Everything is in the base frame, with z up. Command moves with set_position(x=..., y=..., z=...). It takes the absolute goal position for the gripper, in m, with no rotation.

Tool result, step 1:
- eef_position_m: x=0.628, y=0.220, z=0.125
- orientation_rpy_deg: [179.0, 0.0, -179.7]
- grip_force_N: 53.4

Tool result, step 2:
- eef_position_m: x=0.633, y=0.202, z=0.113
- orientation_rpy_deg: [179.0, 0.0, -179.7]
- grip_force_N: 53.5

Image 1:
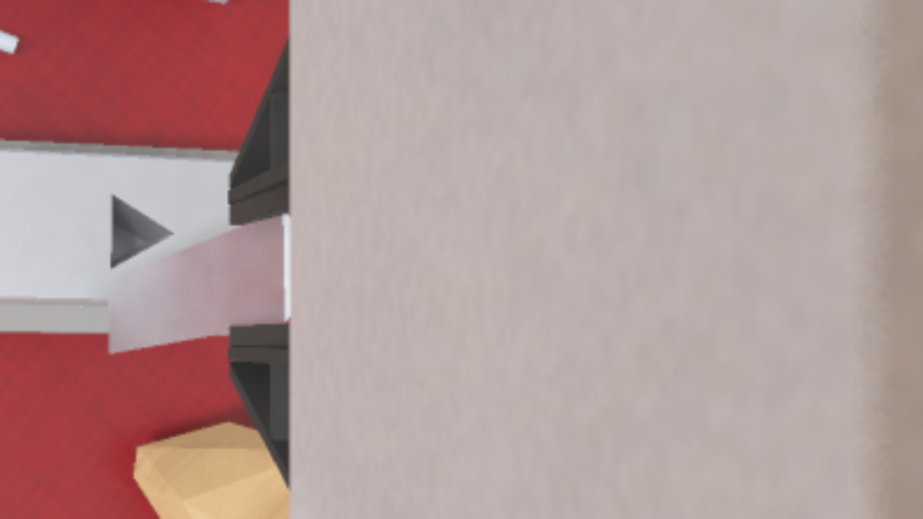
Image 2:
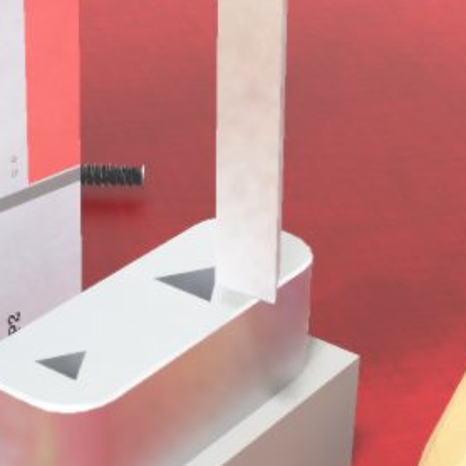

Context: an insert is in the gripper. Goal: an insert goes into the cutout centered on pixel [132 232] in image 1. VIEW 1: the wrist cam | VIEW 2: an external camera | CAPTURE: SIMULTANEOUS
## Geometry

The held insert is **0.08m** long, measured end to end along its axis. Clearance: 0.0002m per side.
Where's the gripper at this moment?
x=0.633, y=0.202, z=0.113
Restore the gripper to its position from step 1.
set_position(x=0.628, y=0.220, z=0.125)
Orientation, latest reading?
[179.0, 0.0, -179.7]
